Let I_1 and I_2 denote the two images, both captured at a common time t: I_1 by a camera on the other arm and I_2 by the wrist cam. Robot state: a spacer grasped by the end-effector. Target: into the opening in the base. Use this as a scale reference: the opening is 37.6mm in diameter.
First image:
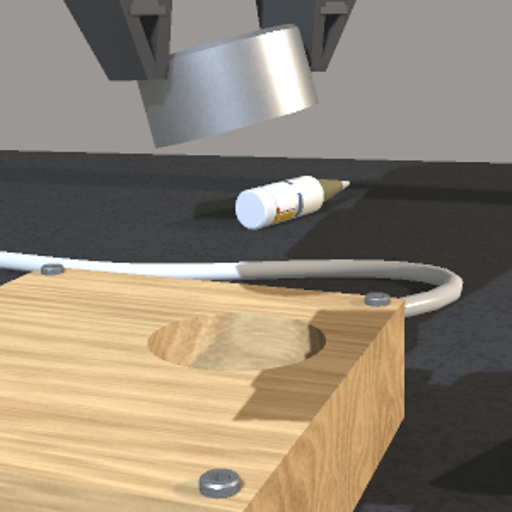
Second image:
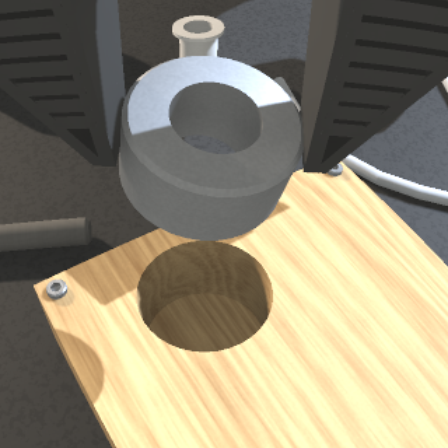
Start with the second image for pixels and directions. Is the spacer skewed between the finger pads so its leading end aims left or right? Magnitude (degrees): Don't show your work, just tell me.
Left, 10°
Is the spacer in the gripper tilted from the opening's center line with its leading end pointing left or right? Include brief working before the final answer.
Leading end at (202, 168)
10 mm back along its center line: (210, 139)
If it were straight, that would be at (201, 131)
The difference has a component of 8.1 px right
At about 5.05 px/mm, that's 8.1 / 5.05 = 1.6 mm
Its top leans asin(1.6 / 10) = 9° that way, so its leading end points left
=> Left
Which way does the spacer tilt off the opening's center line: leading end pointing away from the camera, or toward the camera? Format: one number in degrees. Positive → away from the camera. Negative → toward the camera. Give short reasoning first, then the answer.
If it were straight, the spacer would be seen about 48° from end-on
It's seen about 36° from end-on
Its top leans 48 - 36 = 12° toward the camera, so its leading end points away from the camera
=> +12
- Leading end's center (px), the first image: (237, 124)
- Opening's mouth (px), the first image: (237, 339)
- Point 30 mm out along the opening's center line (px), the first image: (236, 198)
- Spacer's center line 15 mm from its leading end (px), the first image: (218, 55)
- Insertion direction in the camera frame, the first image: [0.00, 1.00, 0.06]
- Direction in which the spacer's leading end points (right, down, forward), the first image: [0.26, 0.96, 0.00]
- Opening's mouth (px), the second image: (204, 292)
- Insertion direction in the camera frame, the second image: [0.00, 0.54, 0.84]
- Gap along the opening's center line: 45.5 mm
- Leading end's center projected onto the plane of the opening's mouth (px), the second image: (203, 292)
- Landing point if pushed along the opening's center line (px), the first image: (237, 339)
